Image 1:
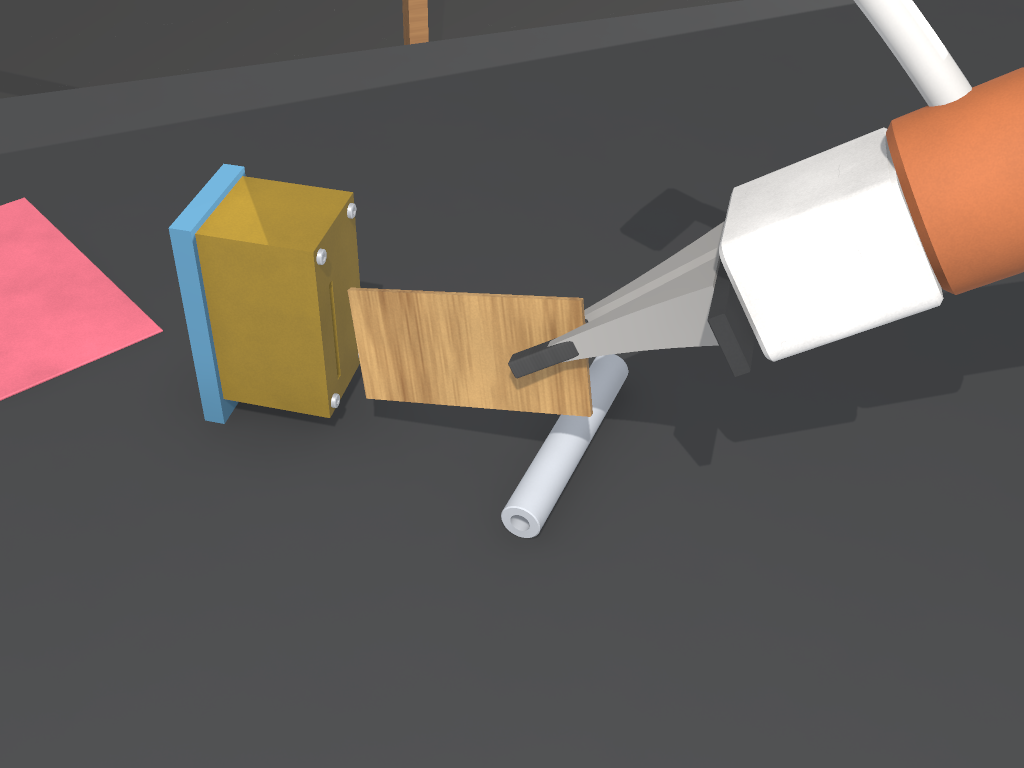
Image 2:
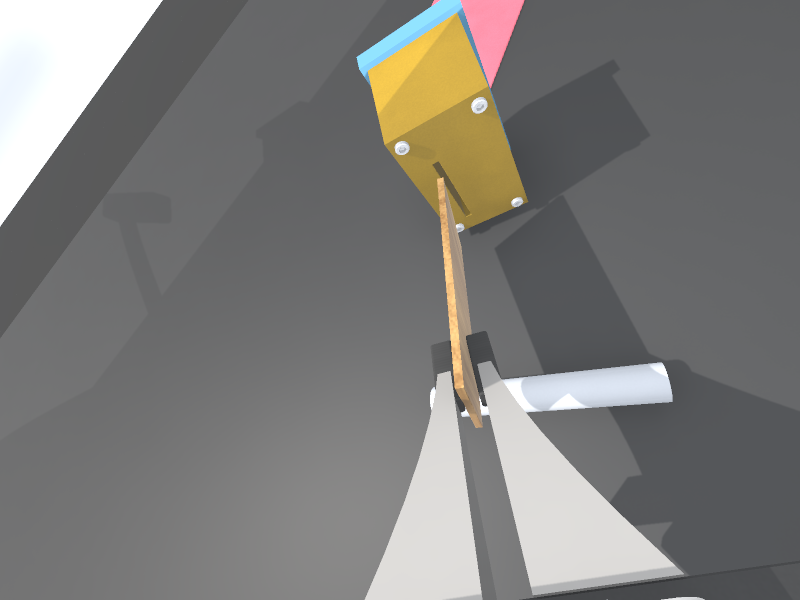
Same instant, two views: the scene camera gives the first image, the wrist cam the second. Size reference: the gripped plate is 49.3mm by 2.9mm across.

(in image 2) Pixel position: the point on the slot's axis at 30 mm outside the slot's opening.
(468, 240)
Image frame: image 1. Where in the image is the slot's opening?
(335, 331)
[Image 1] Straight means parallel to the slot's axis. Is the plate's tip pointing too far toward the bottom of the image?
Yes
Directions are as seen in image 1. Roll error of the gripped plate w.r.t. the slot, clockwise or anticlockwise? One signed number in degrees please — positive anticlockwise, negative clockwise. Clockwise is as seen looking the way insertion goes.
-11
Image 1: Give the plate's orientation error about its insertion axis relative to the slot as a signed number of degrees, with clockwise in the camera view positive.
11°
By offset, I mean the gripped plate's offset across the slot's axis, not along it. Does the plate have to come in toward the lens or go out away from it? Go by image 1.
out
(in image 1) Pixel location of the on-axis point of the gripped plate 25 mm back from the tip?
(412, 347)
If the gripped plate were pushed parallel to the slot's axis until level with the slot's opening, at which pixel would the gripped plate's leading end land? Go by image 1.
(330, 339)
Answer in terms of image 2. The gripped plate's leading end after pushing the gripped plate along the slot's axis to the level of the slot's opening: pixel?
(444, 196)
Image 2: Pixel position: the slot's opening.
(453, 192)
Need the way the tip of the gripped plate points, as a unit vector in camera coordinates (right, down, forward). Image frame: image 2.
[0.00, -0.84, 0.55]
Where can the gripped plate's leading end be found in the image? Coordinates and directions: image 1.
(358, 344)
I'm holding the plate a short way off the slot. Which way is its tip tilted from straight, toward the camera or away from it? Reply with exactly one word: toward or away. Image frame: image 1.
away
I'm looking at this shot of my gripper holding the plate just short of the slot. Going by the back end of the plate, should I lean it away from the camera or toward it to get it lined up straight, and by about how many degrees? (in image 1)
Away from the camera, 12°
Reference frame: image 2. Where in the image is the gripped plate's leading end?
(450, 215)
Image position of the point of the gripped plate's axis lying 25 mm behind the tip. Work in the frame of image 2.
(454, 253)
